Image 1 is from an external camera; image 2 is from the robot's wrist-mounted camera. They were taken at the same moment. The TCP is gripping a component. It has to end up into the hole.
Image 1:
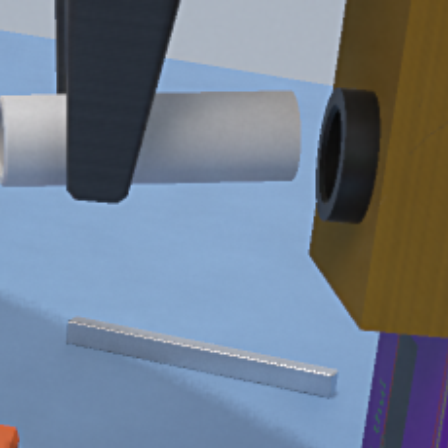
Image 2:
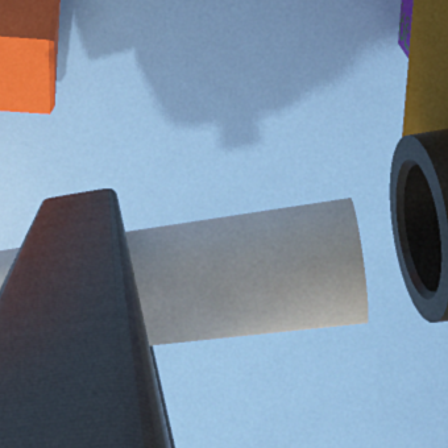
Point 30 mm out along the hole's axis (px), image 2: (212, 260)
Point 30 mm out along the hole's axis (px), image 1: (188, 140)
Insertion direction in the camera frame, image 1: [0.99, 0.08, 0.10]
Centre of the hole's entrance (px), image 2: (416, 229)
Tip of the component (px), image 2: (358, 260)
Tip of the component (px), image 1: (290, 135)
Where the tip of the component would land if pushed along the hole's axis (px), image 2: (423, 251)
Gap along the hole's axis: 9.1 mm
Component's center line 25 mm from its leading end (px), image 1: (171, 138)
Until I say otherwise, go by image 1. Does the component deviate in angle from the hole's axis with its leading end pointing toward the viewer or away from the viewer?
Away
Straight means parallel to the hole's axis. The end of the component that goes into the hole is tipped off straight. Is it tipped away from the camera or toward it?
away
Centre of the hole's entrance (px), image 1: (330, 154)
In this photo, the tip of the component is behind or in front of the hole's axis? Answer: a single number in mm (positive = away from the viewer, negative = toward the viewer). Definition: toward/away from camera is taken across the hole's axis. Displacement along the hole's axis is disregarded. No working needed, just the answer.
-1.9
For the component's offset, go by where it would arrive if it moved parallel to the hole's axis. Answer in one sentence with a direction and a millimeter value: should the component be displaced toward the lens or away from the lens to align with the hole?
It should be displaced 1.9 mm away from the lens.
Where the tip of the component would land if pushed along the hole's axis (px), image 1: (333, 140)
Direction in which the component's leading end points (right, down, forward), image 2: [0.95, -0.13, -0.27]
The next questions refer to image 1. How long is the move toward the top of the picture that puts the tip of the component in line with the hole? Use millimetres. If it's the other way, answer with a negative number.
-3.0
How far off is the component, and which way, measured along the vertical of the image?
3.0 mm toward the top
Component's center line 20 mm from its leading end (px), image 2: (222, 277)
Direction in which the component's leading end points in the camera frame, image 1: [0.99, -0.04, 0.14]
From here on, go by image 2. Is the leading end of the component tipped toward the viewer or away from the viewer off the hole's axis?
Toward
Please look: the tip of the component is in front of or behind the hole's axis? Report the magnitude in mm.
1.5 mm in front
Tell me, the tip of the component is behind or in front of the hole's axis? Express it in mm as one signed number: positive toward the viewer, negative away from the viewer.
1.5
